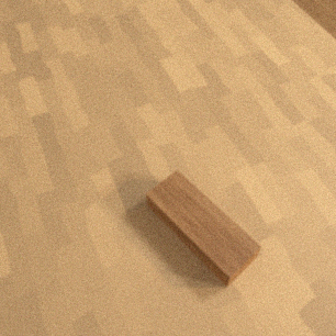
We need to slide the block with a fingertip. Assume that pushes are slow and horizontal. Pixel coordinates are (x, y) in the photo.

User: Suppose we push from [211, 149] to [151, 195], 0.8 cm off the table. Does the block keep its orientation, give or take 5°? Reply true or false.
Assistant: false
